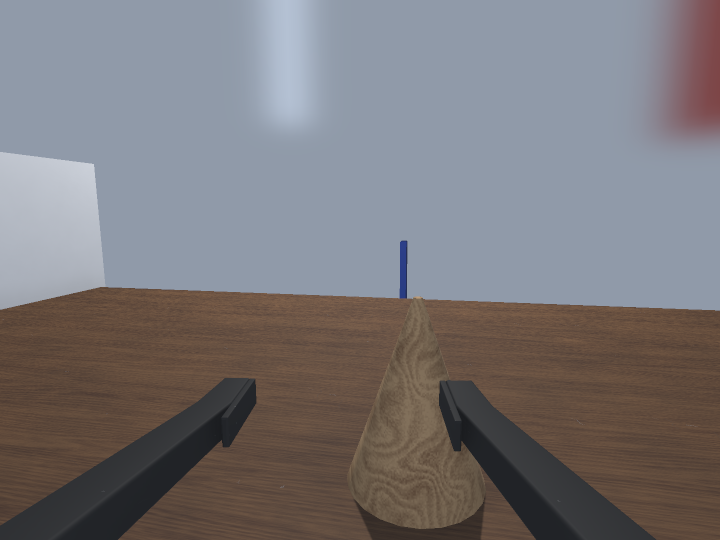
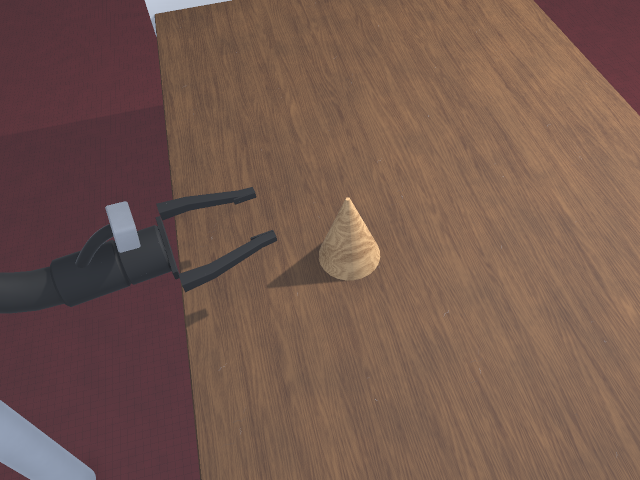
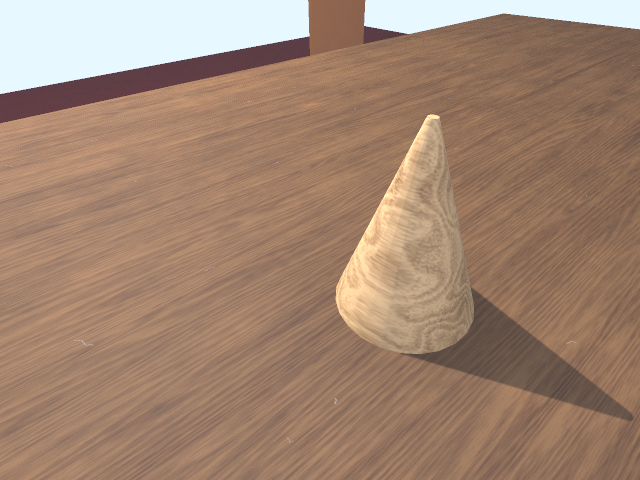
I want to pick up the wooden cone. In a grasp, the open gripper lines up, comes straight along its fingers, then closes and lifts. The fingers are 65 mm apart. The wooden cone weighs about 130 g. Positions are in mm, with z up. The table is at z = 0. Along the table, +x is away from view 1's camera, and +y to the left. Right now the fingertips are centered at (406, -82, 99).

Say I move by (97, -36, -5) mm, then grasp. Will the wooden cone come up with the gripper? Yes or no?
Yes
